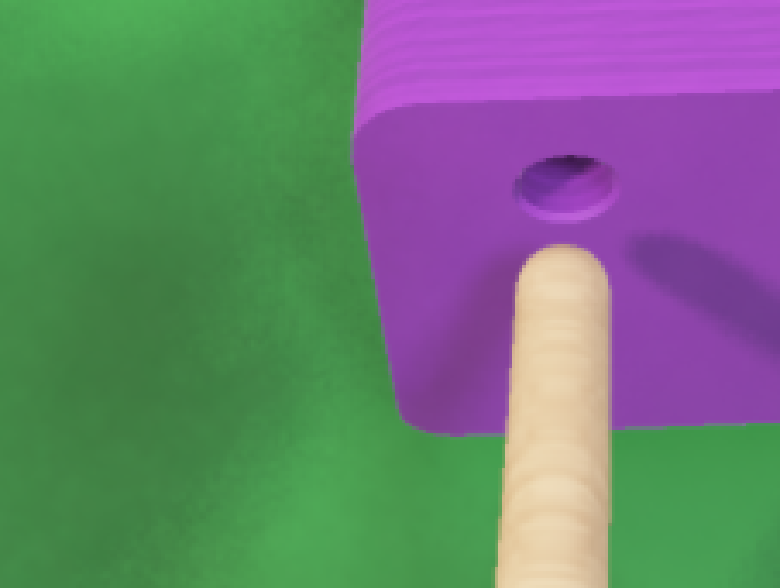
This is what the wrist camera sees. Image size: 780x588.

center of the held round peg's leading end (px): (564, 252)
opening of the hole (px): (566, 189)
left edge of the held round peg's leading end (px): (543, 252)
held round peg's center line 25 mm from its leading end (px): (553, 544)
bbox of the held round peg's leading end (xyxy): [544, 240, 585, 264]
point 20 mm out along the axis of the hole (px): (581, 392)
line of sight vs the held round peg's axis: 56°
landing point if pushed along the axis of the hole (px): (560, 193)
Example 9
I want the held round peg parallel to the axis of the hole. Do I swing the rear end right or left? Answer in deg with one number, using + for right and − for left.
5
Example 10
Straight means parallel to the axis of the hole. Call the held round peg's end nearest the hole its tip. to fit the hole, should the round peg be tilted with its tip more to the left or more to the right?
left
